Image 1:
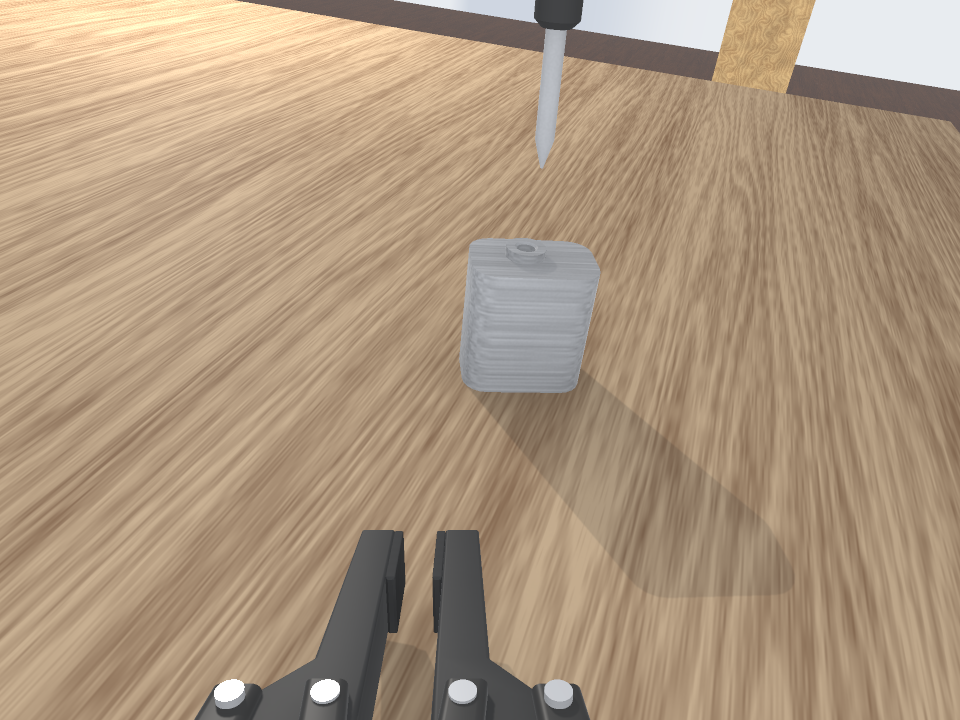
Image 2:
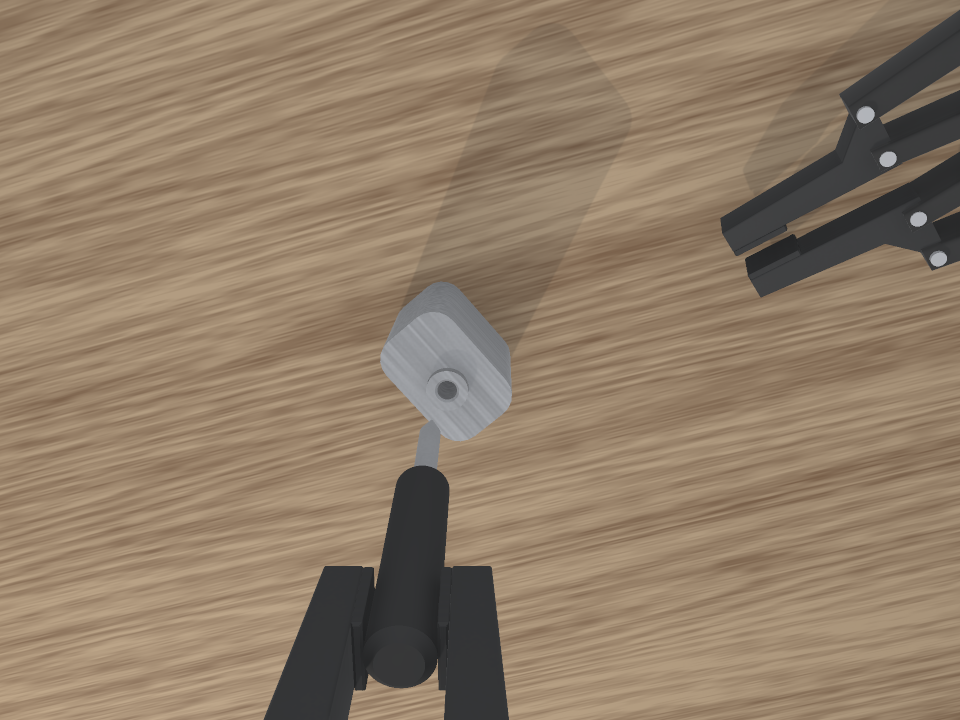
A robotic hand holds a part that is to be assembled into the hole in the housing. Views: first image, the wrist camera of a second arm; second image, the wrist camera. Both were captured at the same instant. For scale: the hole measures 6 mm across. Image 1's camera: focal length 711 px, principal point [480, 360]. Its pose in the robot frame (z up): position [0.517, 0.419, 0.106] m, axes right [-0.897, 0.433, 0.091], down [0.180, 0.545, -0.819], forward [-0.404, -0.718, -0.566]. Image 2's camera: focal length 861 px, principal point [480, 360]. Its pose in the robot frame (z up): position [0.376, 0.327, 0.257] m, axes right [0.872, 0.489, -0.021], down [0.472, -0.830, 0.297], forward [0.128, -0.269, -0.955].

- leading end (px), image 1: [541, 167]
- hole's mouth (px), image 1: [526, 246]
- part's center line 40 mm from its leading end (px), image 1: [557, 22]
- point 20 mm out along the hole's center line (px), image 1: [534, 186]
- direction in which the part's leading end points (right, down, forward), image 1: [-0.05, 0.82, 0.57]
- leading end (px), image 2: [431, 421]
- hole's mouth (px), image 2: [447, 391]
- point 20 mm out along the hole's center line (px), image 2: [443, 414]
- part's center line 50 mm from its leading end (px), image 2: [419, 509]
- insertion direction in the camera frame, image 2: [0.02, -0.30, 0.95]
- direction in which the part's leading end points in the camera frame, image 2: [0.00, -0.33, 0.95]
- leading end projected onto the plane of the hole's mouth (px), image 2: [437, 391]
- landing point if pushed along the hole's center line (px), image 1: [530, 243]
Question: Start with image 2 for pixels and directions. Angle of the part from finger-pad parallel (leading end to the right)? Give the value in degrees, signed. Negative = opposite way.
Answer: 0
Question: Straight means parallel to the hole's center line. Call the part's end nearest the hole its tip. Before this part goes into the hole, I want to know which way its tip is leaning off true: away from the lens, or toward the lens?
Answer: Toward the lens
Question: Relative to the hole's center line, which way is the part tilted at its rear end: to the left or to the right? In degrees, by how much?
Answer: right, 1°
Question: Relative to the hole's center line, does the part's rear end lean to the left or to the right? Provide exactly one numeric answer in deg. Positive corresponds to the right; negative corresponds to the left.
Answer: 1
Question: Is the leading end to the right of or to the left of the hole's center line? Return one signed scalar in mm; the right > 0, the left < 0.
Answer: -3
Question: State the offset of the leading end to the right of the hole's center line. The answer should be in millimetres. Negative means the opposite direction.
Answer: -3
